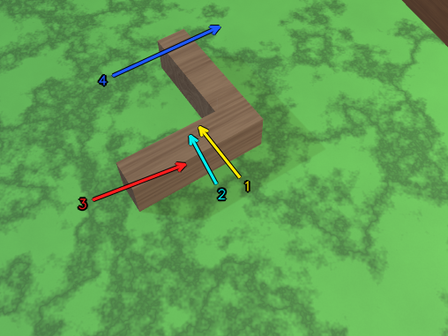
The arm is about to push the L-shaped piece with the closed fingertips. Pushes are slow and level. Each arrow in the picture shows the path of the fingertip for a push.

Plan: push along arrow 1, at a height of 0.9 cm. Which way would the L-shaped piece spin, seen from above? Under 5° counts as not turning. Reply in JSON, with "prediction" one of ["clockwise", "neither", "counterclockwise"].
{"prediction": "neither"}
